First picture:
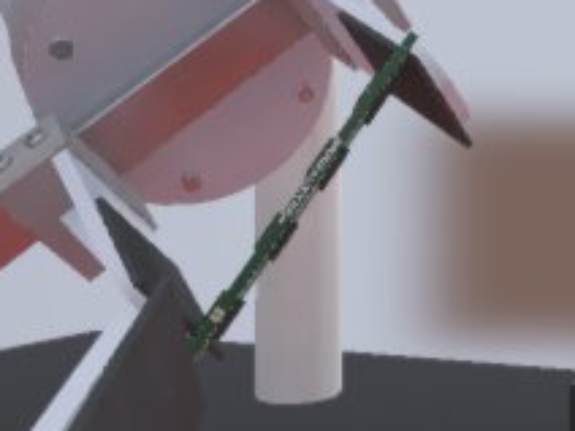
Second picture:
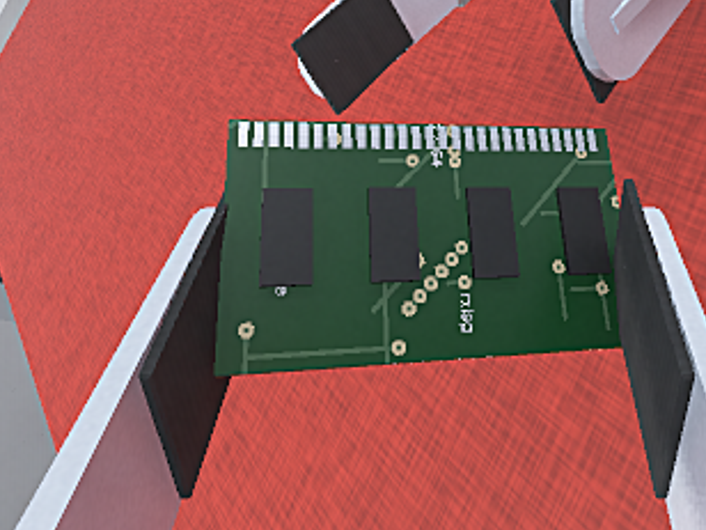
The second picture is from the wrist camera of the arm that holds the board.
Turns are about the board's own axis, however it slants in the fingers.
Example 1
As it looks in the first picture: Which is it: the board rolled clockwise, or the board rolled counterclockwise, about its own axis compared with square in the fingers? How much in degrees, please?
16.0° counterclockwise
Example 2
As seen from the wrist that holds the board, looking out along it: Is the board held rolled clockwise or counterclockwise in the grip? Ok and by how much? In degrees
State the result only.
16.0° clockwise
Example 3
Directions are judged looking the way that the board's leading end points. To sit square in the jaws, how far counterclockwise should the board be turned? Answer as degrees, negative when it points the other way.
16.0
